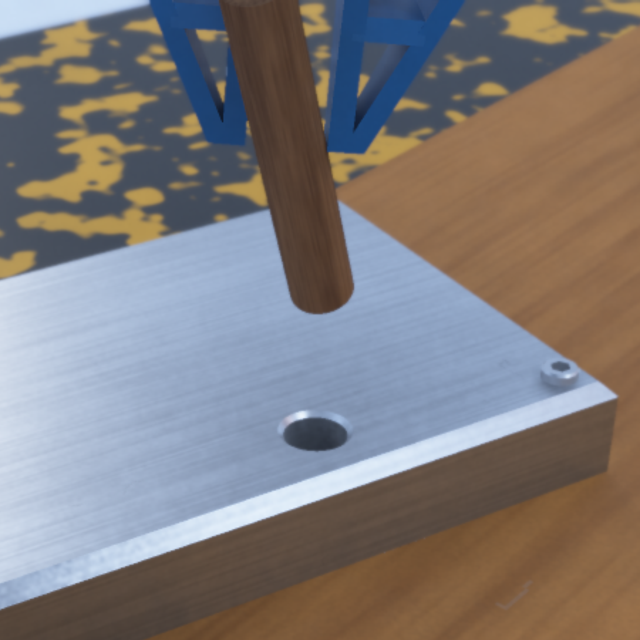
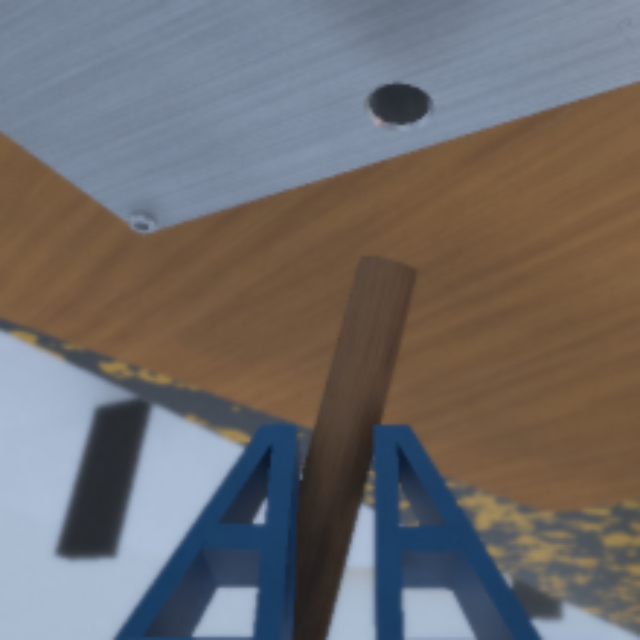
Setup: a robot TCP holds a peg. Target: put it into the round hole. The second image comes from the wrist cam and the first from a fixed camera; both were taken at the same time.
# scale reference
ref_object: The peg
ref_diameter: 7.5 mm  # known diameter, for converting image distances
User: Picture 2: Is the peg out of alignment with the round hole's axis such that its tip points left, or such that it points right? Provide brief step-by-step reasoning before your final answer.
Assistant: Tip at (388, 265)
30 mm back along its center line: (324, 514)
If it were straight, that would be at (370, 516)
The difference has a component of 47.8 px left
At about 9.26 px/mm, that's 47.8 / 9.26 = 5.2 mm
Its back end leans asin(5.2 / 30) = 10° that way, so its tip points right
Answer: right
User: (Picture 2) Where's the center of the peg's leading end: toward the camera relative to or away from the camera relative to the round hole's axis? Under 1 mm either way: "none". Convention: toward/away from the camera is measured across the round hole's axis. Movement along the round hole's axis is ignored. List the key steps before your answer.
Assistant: Picture 2: tip at (388, 265), round hole at (399, 108)
Picture 1: tip at (322, 289), round hole at (315, 430)
Let g be the gap along the axis, d the offset away from picture 2's camera, and s the offset to the right in picture 2
s ≈ 0.2 mm
In picture 2 it looks 19.0 mm out along the axis: 0.74 g + 0.67 d = 19.0
In picture 1 it looks 16.2 mm out along the axis: 0.84 g - 0.55 d + 0.01 s = 16.2
Solving: g = 22.0 mm, d = 4.1 mm
Answer: away
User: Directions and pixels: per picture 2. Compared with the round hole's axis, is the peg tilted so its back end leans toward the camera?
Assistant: no
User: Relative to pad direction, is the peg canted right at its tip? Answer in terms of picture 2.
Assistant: yes
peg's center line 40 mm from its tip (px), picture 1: (261, 14)
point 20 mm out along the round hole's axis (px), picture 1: (319, 288)
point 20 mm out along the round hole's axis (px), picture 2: (389, 232)
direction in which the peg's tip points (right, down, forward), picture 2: [0.26, -0.94, 0.22]
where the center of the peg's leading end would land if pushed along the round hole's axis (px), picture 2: (399, 128)
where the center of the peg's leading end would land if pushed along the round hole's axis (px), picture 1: (317, 448)
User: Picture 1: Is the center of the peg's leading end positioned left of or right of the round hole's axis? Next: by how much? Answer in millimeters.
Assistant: right, 0.3 mm
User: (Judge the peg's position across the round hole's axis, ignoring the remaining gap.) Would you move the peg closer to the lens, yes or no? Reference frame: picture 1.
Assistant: No
